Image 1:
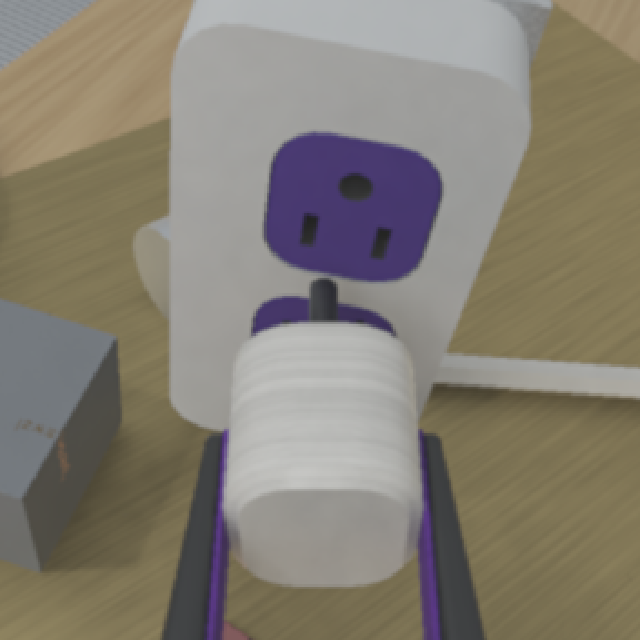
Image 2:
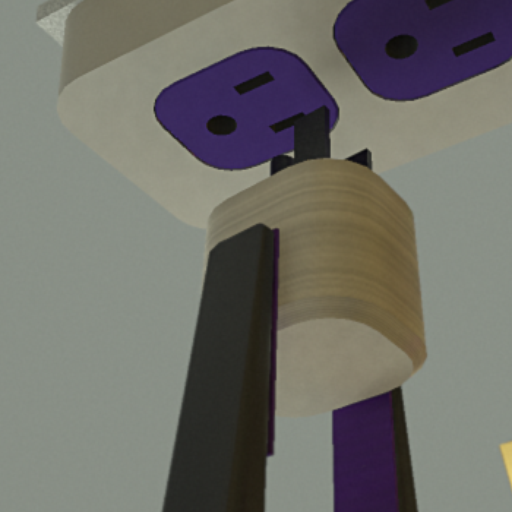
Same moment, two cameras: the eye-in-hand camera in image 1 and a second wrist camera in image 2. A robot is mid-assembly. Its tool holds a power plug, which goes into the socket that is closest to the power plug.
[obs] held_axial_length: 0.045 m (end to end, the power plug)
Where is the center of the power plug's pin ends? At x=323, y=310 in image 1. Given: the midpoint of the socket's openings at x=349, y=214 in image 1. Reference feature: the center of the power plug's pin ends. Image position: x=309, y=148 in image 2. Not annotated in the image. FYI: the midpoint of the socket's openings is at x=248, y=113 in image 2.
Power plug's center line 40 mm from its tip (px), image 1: x=323, y=511
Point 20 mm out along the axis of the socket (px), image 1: x=337, y=300
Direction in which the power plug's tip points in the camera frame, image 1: [0.00, -0.80, 0.60]
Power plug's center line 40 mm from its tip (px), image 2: x=310, y=342
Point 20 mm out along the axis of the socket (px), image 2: x=253, y=200
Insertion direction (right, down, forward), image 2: [-0.08, -0.85, 0.53]
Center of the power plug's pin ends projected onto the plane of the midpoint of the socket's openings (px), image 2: x=304, y=96
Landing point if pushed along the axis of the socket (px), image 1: x=331, y=260

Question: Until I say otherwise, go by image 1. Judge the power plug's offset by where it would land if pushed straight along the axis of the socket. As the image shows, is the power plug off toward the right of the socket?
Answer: No

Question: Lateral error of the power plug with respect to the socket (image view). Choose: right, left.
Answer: Left

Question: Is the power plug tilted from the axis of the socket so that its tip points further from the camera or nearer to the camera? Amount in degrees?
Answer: Further, 1 deg

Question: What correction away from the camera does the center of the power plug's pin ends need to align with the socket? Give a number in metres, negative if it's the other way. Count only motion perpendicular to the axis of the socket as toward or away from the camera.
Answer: -0.011

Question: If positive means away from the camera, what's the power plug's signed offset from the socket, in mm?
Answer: +11 mm

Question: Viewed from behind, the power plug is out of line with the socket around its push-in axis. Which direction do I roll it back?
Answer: Clockwise

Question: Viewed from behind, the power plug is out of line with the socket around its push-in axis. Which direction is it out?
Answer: Counterclockwise

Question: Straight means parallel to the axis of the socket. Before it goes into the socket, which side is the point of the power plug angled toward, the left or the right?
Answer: It's angled toward the left.

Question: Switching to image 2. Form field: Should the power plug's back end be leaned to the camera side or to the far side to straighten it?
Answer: The back end should be leaned 5° to the far side.

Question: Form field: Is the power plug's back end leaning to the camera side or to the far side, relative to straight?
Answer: The back end leans 5° to the camera side.

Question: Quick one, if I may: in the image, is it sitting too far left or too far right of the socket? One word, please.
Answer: right

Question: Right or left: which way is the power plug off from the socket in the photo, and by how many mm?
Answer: Right, 11 mm
